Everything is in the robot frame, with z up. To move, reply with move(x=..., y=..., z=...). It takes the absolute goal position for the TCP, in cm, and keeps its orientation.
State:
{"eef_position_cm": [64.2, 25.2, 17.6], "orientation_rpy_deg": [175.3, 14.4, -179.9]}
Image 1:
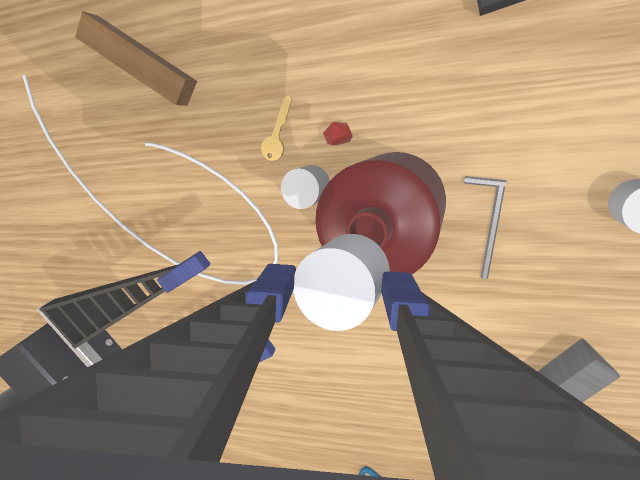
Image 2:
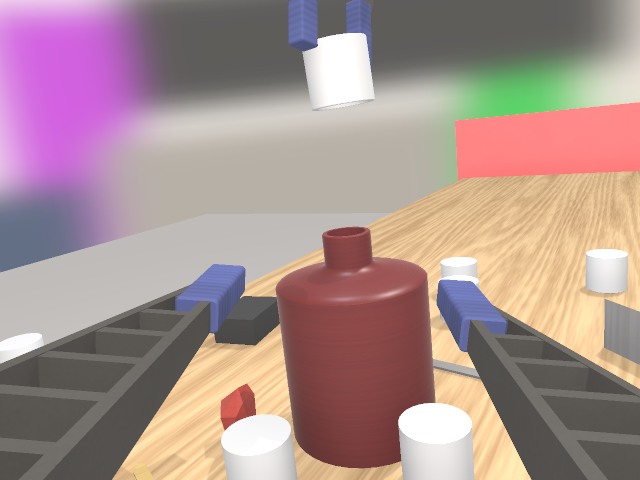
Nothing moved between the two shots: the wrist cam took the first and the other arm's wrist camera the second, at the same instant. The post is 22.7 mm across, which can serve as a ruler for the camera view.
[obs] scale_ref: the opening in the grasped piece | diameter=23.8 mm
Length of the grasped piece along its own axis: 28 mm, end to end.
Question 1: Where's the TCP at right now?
[64.2, 25.2, 17.6]
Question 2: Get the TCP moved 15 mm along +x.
move(x=65.7, y=25.2, z=17.6)
